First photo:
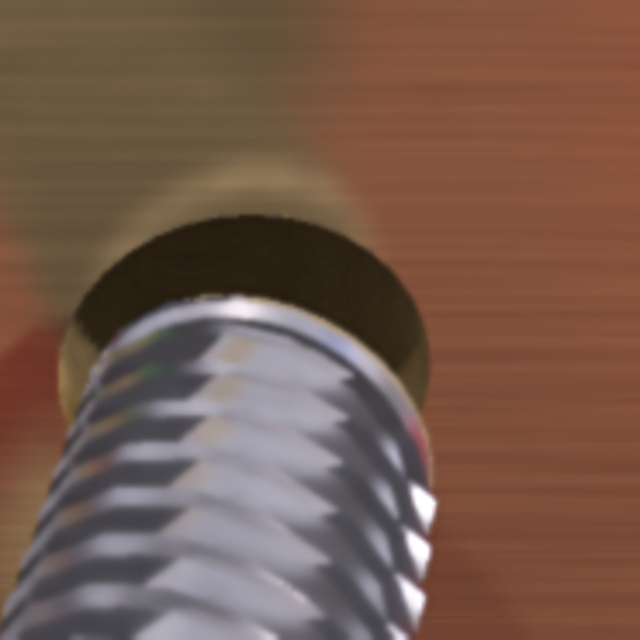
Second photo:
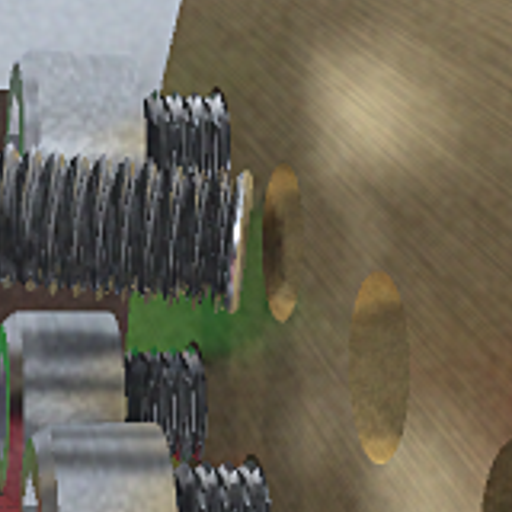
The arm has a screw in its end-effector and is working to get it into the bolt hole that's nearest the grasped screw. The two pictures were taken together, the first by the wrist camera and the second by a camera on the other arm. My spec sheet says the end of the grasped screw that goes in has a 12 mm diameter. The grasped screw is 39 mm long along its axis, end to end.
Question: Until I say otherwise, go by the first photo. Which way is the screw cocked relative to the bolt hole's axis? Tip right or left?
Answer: Right

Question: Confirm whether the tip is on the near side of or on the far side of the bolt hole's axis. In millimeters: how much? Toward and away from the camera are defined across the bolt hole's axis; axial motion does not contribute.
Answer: 0.1 mm to the far side

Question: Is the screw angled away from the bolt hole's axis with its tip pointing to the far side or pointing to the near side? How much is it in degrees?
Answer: 3.8° to the far side

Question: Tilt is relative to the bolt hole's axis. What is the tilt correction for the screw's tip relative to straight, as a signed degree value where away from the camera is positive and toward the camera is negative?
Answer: -3.8°

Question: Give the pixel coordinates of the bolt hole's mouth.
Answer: [244, 374]

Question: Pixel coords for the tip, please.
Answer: [256, 439]

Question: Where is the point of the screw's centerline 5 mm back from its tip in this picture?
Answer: [230, 548]

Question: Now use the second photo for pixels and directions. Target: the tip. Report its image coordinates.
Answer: [244, 242]

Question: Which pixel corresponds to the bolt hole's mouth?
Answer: [281, 241]

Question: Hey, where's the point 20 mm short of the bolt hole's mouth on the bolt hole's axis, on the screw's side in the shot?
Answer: [35, 238]

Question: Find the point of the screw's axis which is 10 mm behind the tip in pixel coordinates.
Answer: [122, 228]

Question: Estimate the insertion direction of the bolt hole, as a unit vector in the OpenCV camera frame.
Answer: [0.97, 0.01, 0.23]

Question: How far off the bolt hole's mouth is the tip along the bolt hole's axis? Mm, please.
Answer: 3.1 mm

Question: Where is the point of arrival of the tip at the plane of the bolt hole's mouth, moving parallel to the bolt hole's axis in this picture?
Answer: [281, 243]

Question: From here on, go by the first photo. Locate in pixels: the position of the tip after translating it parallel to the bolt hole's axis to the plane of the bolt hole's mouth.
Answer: [244, 376]
